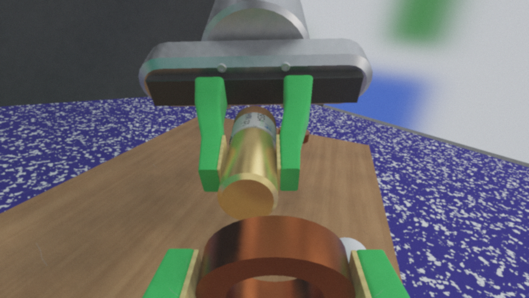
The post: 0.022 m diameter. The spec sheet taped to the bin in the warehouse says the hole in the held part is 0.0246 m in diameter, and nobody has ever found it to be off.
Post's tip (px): (247, 201)
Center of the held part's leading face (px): (274, 259)
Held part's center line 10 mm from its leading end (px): (274, 296)
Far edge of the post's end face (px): (247, 220)
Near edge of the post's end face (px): (247, 179)
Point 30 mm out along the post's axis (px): (240, 274)
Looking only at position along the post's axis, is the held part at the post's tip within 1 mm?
No
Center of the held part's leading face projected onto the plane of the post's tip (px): (273, 201)
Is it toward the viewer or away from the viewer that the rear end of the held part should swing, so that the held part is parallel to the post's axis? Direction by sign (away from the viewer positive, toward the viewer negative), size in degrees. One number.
-9
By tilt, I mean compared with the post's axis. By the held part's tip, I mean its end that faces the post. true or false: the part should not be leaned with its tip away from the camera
false
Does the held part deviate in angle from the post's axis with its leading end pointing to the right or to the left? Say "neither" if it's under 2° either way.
neither
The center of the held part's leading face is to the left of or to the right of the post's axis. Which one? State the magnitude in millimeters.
9.2 mm right
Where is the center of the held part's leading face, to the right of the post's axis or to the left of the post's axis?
Right
